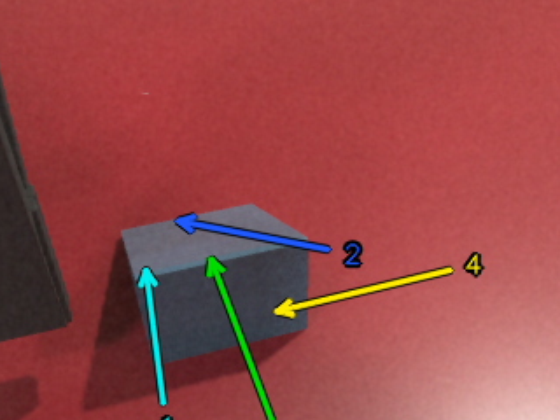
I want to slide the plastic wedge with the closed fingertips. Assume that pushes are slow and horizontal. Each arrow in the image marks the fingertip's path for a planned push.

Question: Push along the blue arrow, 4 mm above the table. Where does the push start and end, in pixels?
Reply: From (327, 249) to (178, 221)

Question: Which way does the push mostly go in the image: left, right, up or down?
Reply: left

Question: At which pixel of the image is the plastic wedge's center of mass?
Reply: (211, 269)

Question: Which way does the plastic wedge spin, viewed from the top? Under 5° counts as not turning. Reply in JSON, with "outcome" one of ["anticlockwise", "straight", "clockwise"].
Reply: {"outcome": "anticlockwise"}
